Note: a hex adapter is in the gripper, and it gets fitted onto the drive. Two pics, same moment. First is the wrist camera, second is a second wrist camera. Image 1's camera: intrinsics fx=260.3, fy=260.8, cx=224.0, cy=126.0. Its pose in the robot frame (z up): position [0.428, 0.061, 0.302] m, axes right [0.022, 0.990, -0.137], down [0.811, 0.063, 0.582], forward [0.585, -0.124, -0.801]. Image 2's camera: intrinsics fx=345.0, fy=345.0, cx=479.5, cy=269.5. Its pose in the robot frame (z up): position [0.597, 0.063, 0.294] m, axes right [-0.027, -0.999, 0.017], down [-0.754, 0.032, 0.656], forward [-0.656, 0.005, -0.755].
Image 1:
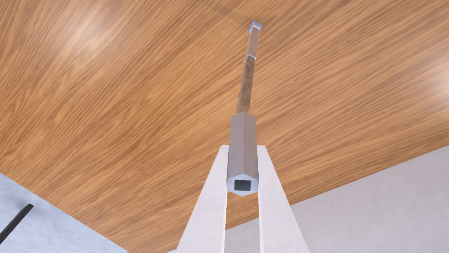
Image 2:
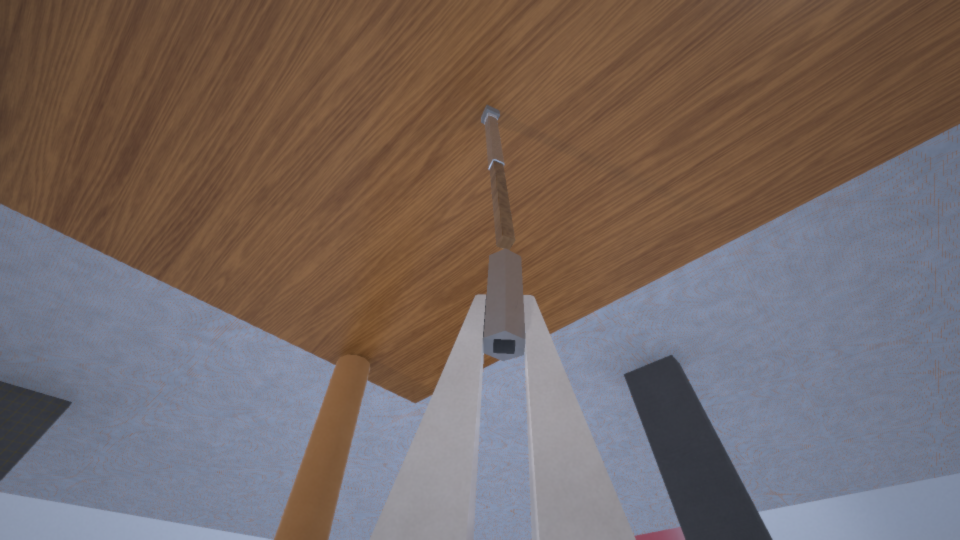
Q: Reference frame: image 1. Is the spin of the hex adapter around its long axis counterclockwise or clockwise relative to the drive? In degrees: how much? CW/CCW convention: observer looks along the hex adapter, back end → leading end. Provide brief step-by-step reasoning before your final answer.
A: Across its leading end, its midline runs from (231, 121) to (254, 122)
Matched to the drive, that would run from (232, 117) to (253, 126)
So it's rolled about 24° counterclockwise
Final answer: counterclockwise, 24°
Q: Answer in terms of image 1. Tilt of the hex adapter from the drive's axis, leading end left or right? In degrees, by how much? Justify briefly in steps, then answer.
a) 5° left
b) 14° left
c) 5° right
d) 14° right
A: Leading end at (243, 121)
30 mm back along its center line: (242, 163)
If it were straight, that would be at (237, 160)
The difference has a component of 5.5 px right
At about 2.26 px/mm, that's 5.5 / 2.26 = 2.4 mm
Its back end leans asin(2.4 / 30) = 5° that way, so its leading end points left
Final answer: a
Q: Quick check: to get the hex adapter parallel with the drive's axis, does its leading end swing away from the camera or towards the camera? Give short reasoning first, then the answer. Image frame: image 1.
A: Leading end at (243, 121)
30 mm back along its center line: (242, 163)
If it were straight, that would be at (237, 160)
The difference has a component of 1.9 px away from the camera
At about 1.65 px/mm, that's 1.9 / 1.65 = 1.2 mm
Its back end leans asin(1.2 / 30) = 2° that way, so its leading end points towards the camera
Final answer: away
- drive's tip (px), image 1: (242, 111)
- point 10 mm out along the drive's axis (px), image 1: (240, 120)
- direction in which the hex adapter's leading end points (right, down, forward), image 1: [0.06, -0.62, 0.78]
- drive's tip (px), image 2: (505, 244)
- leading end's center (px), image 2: (504, 262)
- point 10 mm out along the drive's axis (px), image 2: (507, 258)
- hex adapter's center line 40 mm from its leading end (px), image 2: (504, 340)
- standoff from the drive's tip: 11.7 mm
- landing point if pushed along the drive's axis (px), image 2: (502, 245)
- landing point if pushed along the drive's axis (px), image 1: (244, 110)
